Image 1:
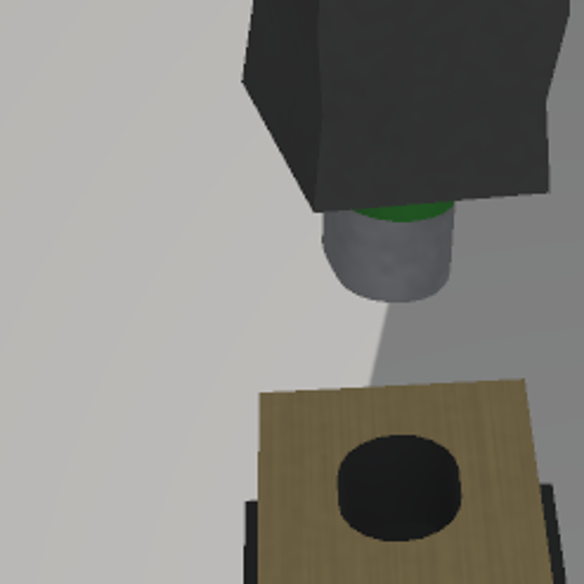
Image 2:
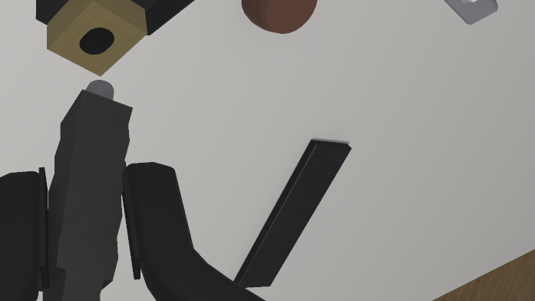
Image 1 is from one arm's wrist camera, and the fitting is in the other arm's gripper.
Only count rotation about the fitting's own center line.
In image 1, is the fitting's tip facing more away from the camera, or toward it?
away

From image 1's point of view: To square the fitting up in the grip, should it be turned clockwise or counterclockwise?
counterclockwise
